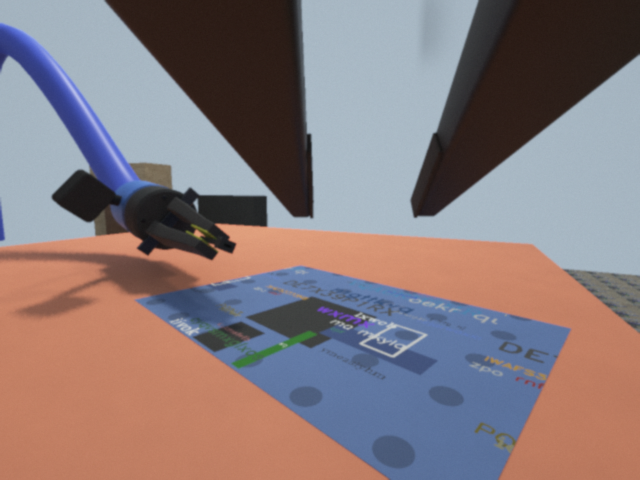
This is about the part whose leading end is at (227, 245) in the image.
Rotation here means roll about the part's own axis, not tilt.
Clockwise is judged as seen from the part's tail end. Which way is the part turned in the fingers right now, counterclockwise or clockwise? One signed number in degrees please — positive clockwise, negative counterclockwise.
+15
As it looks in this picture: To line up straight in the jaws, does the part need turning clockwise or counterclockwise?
clockwise
